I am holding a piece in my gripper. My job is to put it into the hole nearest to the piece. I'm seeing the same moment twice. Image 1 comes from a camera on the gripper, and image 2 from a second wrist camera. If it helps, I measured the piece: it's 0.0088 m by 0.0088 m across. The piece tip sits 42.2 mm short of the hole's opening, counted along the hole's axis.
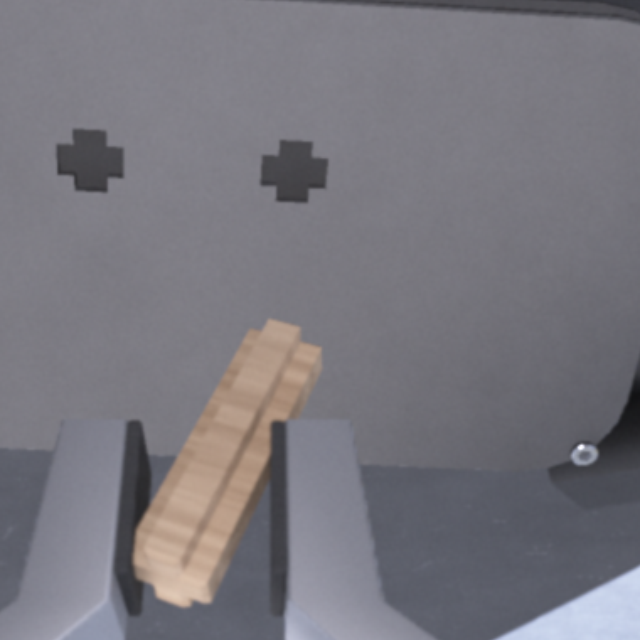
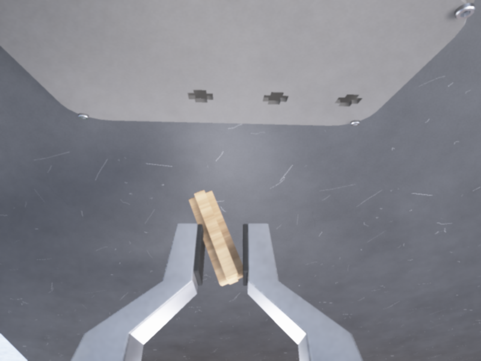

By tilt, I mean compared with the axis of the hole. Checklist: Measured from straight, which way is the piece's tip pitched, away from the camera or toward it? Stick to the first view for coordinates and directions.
The tip is pitched 15° toward the camera.
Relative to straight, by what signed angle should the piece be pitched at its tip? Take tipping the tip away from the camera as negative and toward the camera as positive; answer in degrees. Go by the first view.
-15°
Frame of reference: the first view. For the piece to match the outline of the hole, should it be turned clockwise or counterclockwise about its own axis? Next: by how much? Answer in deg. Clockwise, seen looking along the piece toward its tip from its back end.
clockwise, 3°
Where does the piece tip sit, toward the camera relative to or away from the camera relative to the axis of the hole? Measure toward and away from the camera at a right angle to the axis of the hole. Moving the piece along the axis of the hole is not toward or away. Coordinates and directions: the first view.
away
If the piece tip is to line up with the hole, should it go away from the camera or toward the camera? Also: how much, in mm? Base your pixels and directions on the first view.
toward, 4.1 mm
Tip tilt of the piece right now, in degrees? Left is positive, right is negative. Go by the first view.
-23°
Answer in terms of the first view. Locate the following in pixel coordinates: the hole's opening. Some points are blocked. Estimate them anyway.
[294, 172]
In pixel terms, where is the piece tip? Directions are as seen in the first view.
[287, 345]
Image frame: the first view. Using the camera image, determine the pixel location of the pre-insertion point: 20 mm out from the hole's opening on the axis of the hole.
[298, 229]
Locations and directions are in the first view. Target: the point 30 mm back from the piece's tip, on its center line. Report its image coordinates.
[174, 564]
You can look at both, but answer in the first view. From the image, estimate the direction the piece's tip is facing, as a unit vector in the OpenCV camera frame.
[0.38, -0.66, 0.65]
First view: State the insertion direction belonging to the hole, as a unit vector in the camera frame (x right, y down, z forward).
[0.00, -0.48, 0.88]
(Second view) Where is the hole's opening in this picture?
[200, 96]
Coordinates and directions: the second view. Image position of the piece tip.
[200, 196]
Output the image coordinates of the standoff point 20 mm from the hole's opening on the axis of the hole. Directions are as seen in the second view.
[199, 142]
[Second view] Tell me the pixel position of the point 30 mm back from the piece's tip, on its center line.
[231, 274]
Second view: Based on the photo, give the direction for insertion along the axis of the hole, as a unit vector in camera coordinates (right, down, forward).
[0.00, -0.97, 0.24]
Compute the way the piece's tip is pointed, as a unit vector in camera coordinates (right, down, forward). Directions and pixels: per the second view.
[-0.38, -0.79, 0.47]
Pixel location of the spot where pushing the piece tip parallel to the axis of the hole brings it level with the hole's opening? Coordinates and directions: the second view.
[204, 91]
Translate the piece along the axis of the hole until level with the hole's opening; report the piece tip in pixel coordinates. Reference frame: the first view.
[281, 197]
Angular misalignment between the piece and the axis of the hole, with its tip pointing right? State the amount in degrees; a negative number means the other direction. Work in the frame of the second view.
-20
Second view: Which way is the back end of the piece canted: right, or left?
It's canted right.
